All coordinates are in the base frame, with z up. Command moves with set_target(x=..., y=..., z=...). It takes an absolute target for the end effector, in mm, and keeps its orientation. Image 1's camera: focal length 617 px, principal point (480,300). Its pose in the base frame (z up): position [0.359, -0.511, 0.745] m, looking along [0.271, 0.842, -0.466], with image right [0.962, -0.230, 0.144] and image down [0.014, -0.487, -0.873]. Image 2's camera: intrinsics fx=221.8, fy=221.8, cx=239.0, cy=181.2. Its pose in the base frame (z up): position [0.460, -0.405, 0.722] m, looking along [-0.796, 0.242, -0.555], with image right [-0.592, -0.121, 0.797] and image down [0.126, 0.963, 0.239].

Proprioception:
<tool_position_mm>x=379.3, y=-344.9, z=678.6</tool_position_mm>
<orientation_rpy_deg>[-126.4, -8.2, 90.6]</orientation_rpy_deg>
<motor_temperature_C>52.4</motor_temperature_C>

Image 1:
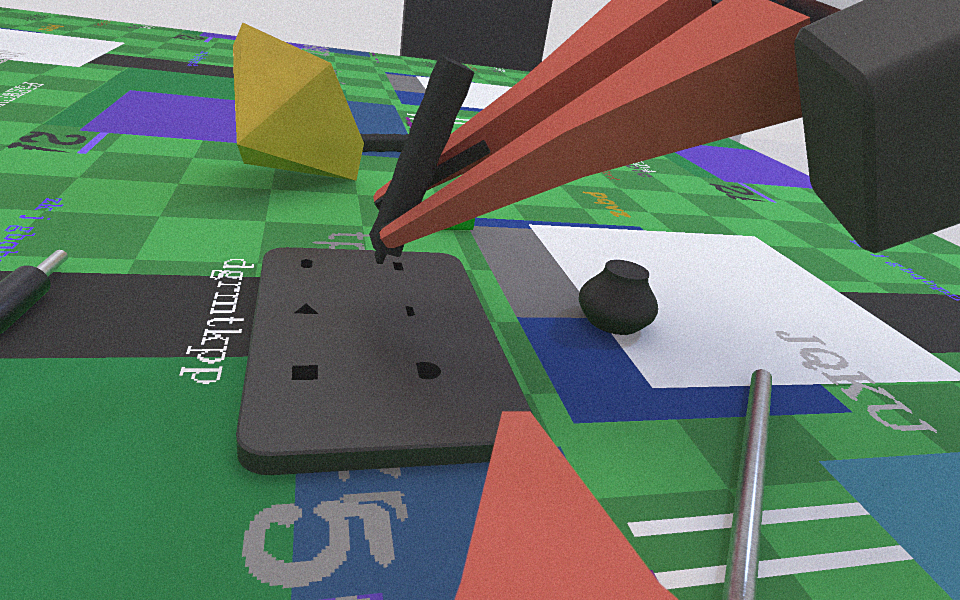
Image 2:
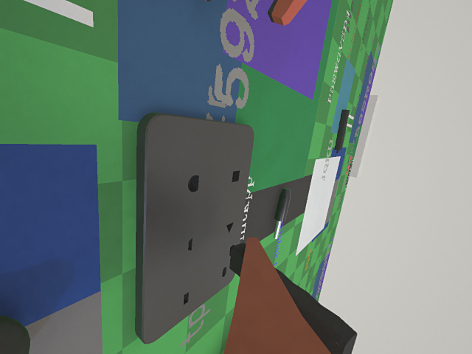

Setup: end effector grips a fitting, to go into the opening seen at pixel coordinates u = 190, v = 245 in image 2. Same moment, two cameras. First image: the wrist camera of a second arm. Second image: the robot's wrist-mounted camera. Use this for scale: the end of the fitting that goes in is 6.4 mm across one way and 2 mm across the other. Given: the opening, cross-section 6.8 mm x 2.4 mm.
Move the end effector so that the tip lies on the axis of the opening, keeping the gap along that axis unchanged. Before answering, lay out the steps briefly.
Now at x=379.3, y=-344.9, z=678.6
Move by x=11.0, y=0.3, z=0.0
x: 379.3 + 11.0 = 390.3
y: -344.9 + 0.3 = -344.6
z: 678.6 + 0.0 = 678.6
Answer: set_target(x=390.3, y=-344.6, z=678.6)
